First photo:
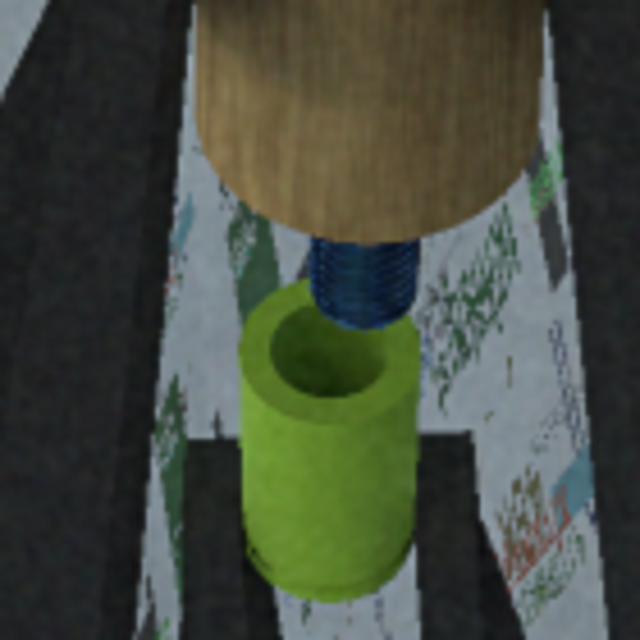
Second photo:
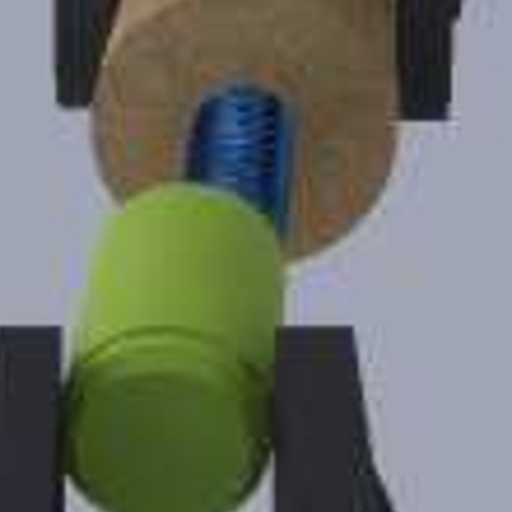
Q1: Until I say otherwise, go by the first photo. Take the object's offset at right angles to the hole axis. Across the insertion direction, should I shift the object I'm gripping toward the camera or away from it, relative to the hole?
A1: I should shift it toward the camera.

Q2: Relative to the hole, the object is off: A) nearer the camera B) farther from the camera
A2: B

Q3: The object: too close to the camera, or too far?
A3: Too far

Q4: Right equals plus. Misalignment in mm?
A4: 2.4 mm

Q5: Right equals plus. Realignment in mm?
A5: -2.4 mm

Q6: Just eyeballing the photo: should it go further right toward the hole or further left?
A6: It should go further left.
